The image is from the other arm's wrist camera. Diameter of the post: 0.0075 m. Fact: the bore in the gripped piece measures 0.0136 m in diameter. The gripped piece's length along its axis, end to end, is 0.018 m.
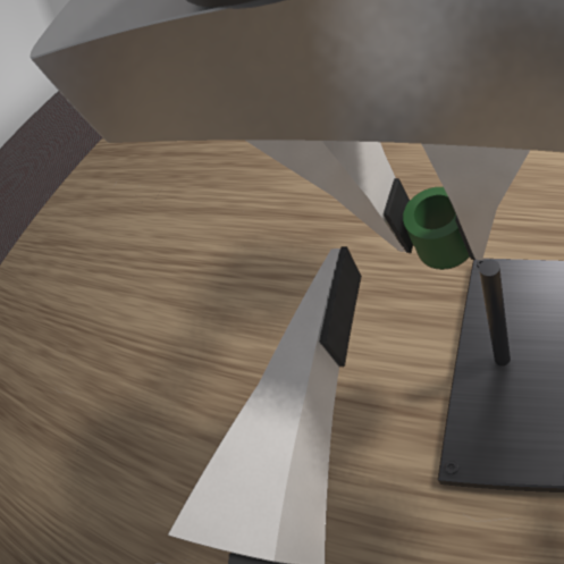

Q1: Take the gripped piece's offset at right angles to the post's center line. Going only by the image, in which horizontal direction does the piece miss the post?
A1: Leftward
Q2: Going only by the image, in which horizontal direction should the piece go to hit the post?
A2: Rightward
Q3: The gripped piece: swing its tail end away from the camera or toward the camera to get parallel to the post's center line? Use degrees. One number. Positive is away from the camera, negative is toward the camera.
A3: 8
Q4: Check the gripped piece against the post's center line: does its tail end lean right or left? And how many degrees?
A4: Left, 4°
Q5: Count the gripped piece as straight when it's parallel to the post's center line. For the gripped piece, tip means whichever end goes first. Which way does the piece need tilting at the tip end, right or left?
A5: Left
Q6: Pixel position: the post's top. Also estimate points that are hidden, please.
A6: (489, 267)
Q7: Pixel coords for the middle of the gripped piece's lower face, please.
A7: (446, 244)
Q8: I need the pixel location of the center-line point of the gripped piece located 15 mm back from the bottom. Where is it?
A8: (436, 217)
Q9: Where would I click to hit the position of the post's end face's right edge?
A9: (499, 265)
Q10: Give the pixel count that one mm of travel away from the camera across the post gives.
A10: 2.2
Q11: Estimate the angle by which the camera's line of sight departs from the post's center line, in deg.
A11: 41°
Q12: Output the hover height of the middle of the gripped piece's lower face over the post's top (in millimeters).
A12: 12.7 mm
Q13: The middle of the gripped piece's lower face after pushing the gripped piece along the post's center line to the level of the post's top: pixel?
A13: (451, 268)
